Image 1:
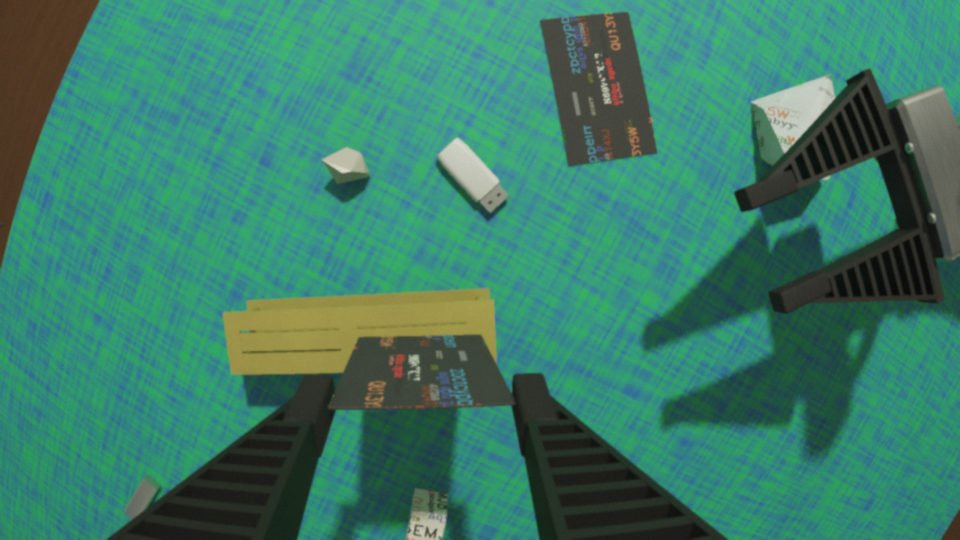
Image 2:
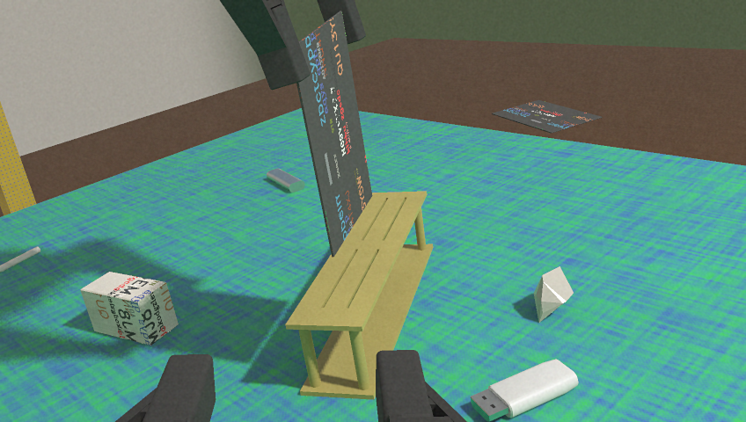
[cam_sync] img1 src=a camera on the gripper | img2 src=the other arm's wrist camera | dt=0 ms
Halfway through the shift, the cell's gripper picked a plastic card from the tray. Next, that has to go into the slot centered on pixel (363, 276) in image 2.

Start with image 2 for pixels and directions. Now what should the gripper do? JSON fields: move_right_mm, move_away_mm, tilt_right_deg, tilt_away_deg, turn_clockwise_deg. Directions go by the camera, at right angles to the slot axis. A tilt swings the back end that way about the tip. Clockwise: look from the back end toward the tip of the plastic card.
{"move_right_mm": 0.7, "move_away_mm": 6.1, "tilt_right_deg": 1, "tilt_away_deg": 4, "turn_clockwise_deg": -3}
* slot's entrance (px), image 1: (411, 325)
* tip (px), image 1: (419, 336)
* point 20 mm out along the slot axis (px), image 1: (408, 335)
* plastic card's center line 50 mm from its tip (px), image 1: (420, 370)
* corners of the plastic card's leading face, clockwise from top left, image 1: (361, 336), (478, 334), (478, 336), (361, 338)
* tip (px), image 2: (353, 224)
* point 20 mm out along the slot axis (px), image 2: (357, 237)
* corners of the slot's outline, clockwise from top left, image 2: (376, 249), (379, 249), (349, 306), (345, 306)
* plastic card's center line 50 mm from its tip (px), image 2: (334, 116)
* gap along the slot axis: 29 mm
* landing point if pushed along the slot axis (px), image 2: (363, 282)
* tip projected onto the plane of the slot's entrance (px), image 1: (423, 321)
